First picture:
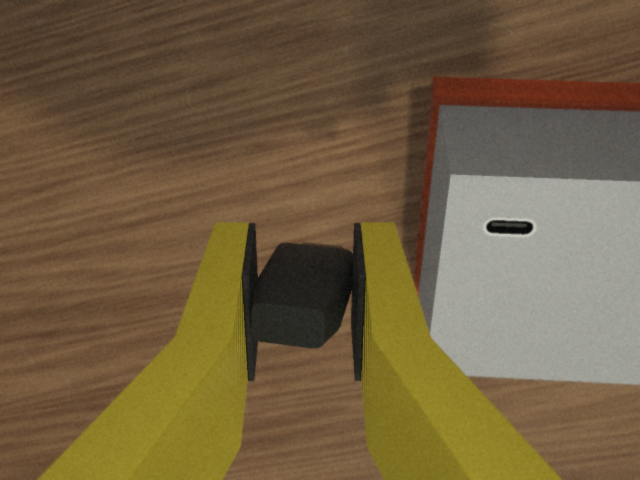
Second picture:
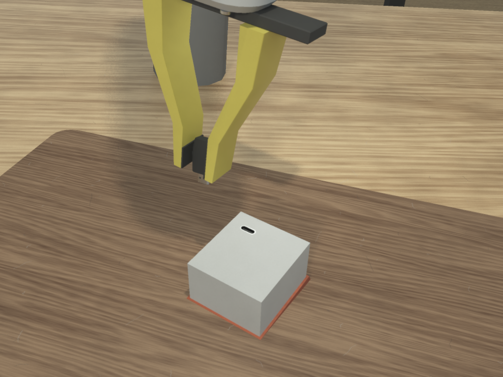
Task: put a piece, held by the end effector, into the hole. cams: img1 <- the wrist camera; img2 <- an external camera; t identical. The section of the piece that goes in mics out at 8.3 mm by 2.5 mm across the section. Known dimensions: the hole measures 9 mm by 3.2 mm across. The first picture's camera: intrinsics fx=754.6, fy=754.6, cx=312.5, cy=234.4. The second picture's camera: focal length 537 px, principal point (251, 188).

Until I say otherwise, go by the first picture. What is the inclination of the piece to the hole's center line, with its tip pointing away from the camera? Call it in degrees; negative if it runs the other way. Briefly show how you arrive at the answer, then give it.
Tip at (322, 250)
20 mm back along its center line: (299, 300)
If it were straight, that would be at (314, 329)
The difference has a component of 26.1 px nearer to the camera
At about 5.05 px/mm, that's 26.1 / 5.05 = 5.2 mm
Its back end leans asin(5.2 / 20) = 15° that way, so its tip points further from the camera
Final answer: 15

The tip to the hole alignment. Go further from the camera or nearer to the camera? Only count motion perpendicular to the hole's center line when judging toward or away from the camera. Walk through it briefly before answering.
The first picture: tip at (322, 250), hole at (509, 227)
The second picture: tip at (203, 183), hole at (247, 229)
Let g be the gap along the axis, d the offset away from the first picture's camera, and s the offset to the right in the first picture
s ≈ -34.1 mm
In the first picture it looks -3.6 mm out along the axis: 0.59 g + 0.79 d + 0.15 s = -3.6
In the second picture it looks 27.4 mm out along the axis: 0.73 g - 0.63 d - 0.28 s = 27.4
Solving: g = 15.9 mm, d = -9.9 mm
Final answer: Further

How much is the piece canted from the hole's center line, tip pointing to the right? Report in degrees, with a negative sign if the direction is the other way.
5

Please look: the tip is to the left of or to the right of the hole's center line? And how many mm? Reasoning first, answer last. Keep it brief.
Tip at (322, 250), hole at (509, 227)
Gap along the axis ≈ 16.1 mm
Pushed straight in, it lands at (327, 199)
Its miss has a component of 179.7 px to the left
Scale that way ≈ 5.27 px/mm
Offset = 179.7 / 5.27 = 34.1 mm
Final answer: 34.1 mm left

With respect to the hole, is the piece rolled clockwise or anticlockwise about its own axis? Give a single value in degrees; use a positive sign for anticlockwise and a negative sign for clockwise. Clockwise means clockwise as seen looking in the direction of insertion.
0
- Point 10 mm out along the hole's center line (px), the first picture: (517, 258)
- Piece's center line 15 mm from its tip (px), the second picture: (204, 159)
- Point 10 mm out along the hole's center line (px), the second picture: (248, 217)
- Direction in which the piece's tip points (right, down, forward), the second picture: [-0.05, 0.92, 0.39]
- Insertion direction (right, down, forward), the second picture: [-0.02, 0.78, 0.63]
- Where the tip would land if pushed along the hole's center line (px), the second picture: (204, 203)
